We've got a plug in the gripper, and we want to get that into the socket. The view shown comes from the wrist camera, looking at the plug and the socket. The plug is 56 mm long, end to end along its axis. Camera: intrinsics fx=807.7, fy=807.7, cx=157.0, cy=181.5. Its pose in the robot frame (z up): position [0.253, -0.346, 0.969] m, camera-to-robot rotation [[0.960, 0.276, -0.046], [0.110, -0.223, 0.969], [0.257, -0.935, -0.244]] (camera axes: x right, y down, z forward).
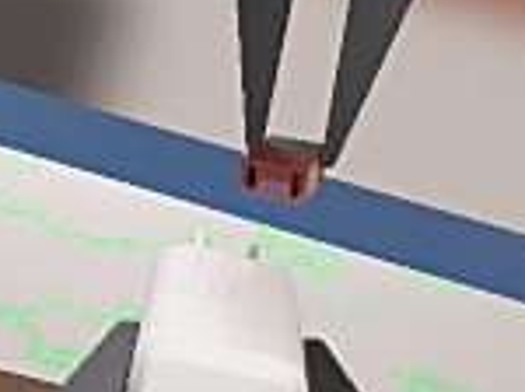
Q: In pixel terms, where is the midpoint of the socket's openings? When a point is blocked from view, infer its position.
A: (273, 181)
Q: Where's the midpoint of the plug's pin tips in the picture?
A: (223, 249)
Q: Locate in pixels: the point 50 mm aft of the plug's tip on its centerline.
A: (217, 376)
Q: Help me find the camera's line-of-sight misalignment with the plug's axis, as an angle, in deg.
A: 26°
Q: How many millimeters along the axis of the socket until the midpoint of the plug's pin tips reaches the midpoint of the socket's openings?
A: Hard to tell from this far: about 42 to 66 mm. A closer look would settle it.
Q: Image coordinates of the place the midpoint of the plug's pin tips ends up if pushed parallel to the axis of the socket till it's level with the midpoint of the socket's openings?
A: (273, 190)
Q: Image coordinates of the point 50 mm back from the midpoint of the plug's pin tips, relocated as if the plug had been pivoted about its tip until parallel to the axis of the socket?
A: (137, 349)
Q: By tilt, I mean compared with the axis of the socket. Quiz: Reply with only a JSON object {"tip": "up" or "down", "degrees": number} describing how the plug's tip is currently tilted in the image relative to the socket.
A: {"tip": "up", "degrees": 4}
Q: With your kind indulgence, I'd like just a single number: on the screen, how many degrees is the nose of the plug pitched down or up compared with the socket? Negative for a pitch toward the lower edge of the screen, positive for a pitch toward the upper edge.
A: +4°
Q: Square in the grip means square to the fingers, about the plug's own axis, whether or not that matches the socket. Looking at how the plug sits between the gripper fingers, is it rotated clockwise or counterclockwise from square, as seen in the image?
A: Clockwise
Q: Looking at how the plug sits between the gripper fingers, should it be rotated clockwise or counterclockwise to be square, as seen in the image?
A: Counterclockwise
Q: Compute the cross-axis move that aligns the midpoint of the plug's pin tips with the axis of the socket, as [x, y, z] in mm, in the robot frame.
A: [-0.9, -0.2, 2.5]
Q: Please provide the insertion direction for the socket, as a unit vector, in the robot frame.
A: [0.24, 0.96, 0.14]
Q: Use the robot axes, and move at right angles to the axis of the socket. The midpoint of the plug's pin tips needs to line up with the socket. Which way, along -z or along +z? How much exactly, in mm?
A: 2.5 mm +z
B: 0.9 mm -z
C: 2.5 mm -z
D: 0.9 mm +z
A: A
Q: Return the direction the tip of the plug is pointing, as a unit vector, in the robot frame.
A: [-0.05, 0.99, 0.14]
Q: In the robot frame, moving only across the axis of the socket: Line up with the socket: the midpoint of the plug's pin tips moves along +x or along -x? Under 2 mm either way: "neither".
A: neither
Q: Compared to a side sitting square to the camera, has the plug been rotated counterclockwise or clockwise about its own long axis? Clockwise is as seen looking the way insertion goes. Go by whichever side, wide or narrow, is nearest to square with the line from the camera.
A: clockwise
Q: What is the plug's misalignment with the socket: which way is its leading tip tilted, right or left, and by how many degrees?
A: Left, 16 degrees
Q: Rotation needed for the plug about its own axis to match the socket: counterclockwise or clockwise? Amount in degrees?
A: counterclockwise, 8°
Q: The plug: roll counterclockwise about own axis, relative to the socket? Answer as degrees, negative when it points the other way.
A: -8
